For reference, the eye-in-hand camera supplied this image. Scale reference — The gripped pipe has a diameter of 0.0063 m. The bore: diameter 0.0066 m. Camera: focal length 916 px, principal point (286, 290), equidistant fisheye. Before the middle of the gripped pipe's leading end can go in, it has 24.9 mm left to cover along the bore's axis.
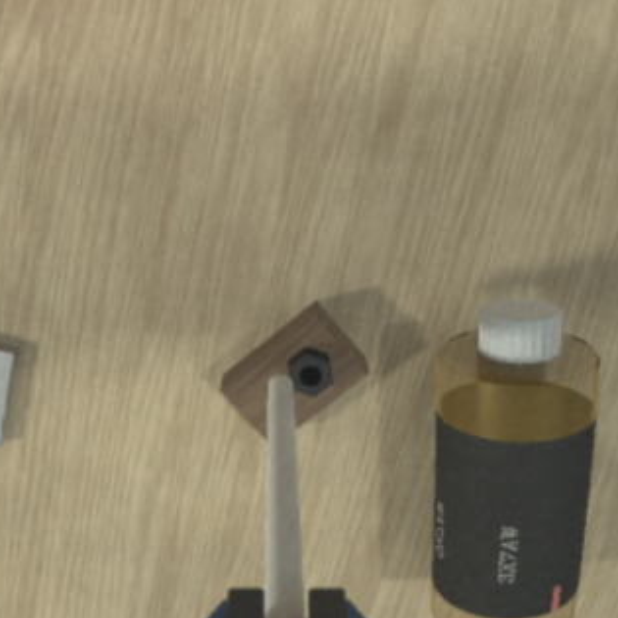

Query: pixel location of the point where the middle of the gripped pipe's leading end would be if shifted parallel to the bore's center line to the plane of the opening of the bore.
(281, 353)
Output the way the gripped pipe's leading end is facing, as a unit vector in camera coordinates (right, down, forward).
[-0.01, -0.26, 0.97]
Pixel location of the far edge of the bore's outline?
(310, 387)
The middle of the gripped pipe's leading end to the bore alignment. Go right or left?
right
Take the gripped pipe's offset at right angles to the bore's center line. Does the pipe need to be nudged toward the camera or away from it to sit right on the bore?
Away from it
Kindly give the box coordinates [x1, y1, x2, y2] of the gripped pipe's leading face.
[268, 374, 293, 397]
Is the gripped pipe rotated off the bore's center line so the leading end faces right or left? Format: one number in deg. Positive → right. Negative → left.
-1
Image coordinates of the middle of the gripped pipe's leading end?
(280, 385)
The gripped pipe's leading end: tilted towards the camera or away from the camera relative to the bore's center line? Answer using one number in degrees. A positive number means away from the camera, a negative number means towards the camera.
0
